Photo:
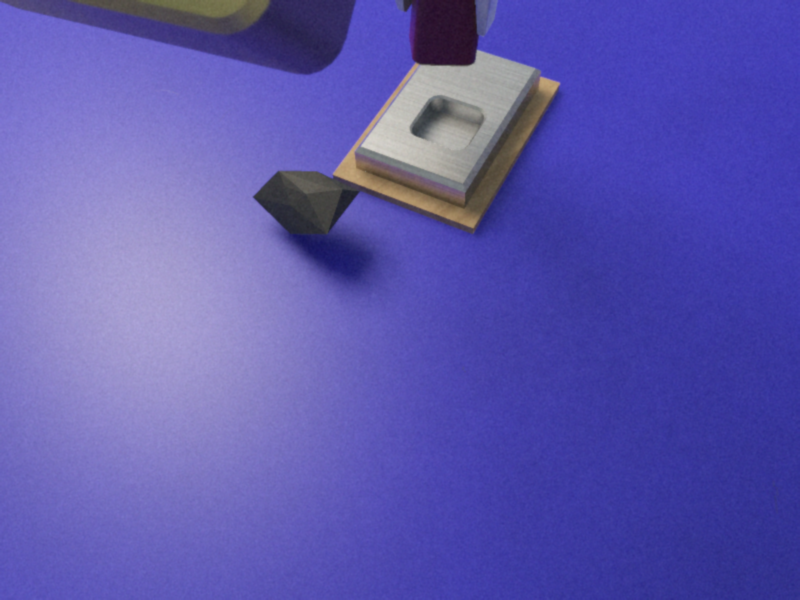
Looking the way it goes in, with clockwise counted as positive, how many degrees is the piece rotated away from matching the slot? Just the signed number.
-31

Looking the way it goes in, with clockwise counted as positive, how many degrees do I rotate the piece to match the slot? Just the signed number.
+31

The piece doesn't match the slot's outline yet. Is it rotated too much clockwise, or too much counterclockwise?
It's rotated too much counterclockwise.

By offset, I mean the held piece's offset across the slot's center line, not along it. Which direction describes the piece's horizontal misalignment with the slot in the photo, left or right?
Left

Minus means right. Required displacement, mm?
-2.4 mm

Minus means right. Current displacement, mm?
2.4 mm

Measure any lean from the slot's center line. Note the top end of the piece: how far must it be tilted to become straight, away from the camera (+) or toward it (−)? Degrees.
-10°

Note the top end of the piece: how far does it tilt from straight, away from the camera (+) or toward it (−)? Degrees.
10°

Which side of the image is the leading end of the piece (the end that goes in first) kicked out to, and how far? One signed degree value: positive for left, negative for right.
5°

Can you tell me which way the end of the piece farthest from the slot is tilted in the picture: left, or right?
Right

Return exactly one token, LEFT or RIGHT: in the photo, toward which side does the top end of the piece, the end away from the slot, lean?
RIGHT
